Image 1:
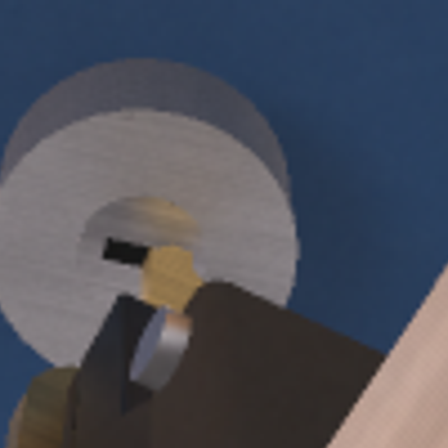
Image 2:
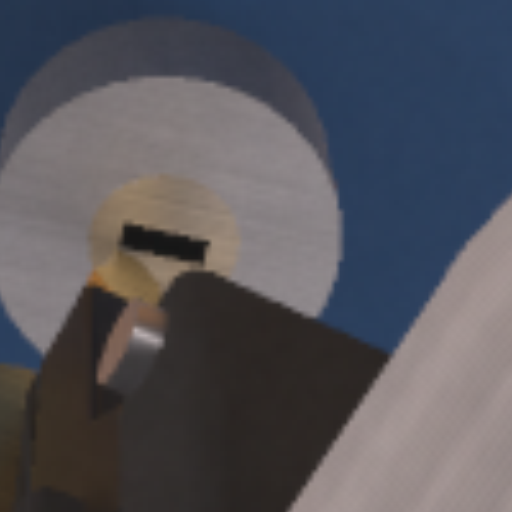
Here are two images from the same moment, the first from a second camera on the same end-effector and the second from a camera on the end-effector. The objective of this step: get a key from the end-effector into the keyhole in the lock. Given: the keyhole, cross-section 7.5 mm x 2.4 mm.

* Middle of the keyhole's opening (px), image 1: (141, 256)
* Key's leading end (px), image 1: (179, 256)
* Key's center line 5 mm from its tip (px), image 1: (179, 282)
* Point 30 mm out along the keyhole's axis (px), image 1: (134, 421)
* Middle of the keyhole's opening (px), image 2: (163, 243)
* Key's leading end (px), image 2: (120, 262)
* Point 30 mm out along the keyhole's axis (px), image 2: (165, 432)
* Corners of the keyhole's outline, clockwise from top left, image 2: (124, 221), (209, 240), (202, 265), (117, 246)
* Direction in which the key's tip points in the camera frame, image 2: [-0.01, -0.47, 0.88]
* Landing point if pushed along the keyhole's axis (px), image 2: (120, 252)
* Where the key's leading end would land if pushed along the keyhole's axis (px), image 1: (179, 248)
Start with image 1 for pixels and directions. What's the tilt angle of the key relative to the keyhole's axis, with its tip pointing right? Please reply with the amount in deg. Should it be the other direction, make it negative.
0
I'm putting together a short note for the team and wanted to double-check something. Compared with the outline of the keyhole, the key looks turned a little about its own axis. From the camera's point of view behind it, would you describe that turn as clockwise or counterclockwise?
Clockwise
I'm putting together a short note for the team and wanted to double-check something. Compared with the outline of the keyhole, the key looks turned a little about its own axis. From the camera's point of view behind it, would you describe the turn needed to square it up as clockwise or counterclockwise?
Counterclockwise
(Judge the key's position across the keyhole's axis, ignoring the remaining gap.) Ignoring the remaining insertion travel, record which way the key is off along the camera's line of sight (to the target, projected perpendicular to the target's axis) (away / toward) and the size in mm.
Toward, 0.9 mm
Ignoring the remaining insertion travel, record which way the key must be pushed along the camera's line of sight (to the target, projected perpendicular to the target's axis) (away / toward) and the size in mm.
Away, 0.9 mm
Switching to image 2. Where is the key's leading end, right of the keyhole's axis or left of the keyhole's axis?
Left
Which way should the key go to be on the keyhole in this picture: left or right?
right
